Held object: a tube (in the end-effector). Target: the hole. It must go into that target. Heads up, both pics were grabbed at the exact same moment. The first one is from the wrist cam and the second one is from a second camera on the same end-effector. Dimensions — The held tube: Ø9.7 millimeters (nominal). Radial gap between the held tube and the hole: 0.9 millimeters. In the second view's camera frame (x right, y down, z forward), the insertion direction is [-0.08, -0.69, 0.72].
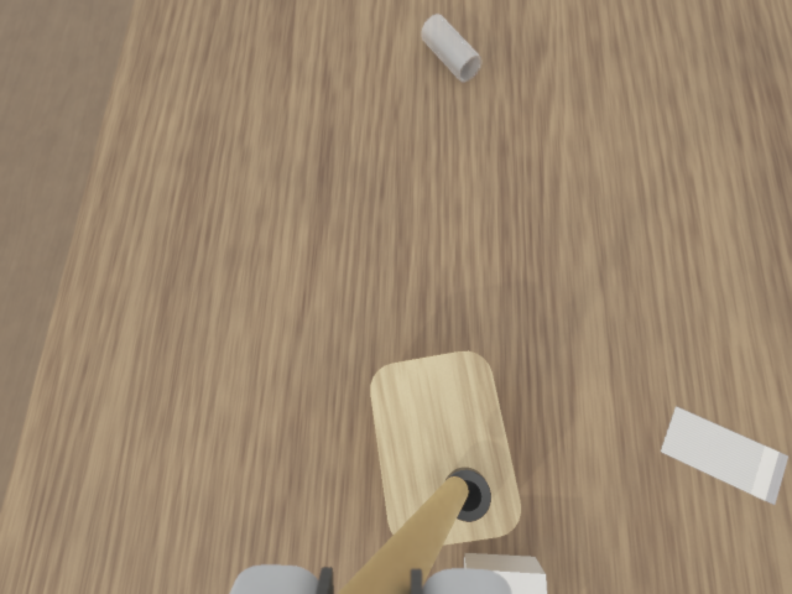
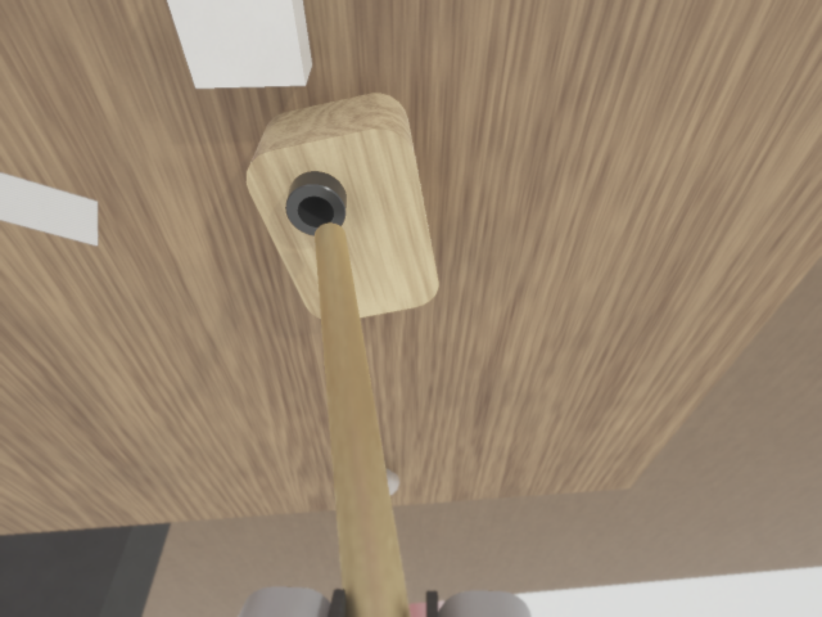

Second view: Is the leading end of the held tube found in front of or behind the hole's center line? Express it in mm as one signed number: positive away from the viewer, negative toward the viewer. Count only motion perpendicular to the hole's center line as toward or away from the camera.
2.0
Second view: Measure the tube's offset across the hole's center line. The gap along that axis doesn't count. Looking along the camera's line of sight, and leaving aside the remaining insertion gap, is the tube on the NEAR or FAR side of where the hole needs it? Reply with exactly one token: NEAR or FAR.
FAR
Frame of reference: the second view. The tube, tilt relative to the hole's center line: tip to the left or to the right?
left
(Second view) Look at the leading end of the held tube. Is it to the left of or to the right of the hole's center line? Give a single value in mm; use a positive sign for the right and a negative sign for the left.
5.4
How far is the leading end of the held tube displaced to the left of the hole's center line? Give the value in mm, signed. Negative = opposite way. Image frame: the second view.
-5.4
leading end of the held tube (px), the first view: (455, 490)
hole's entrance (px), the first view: (467, 495)
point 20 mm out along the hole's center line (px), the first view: (469, 506)
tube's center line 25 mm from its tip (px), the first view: (446, 502)
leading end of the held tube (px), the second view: (330, 236)
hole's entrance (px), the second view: (315, 212)
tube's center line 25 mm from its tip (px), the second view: (336, 288)
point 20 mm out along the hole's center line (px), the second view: (310, 248)
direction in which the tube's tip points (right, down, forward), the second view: [-0.21, -0.68, 0.70]
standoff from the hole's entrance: 9.2 mm
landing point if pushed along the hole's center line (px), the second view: (332, 220)
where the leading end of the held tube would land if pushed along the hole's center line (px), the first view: (455, 486)
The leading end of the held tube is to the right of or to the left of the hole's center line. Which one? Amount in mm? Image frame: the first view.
4.7 mm left
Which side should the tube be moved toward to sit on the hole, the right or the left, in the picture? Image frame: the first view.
right
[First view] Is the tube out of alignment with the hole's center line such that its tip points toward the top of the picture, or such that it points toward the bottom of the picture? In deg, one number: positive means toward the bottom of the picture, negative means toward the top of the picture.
0
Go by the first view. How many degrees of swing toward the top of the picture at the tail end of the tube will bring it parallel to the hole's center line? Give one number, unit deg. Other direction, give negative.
0
